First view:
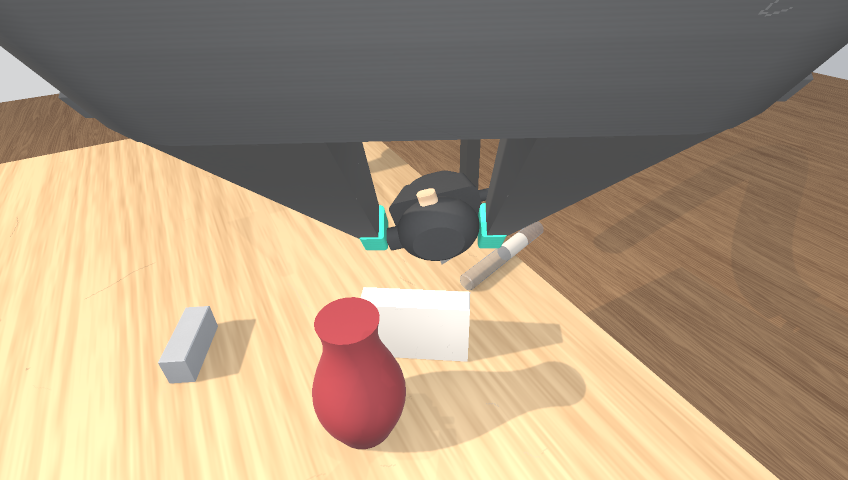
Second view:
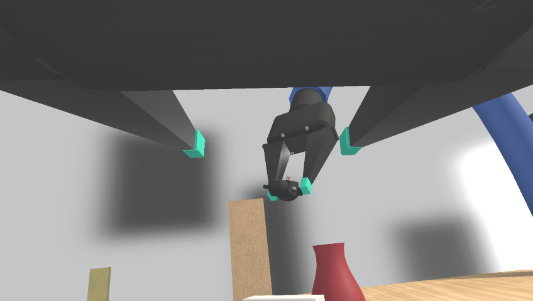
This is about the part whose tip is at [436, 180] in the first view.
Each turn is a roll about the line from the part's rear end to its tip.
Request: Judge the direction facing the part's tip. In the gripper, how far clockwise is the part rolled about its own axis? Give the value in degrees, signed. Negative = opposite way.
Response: 15
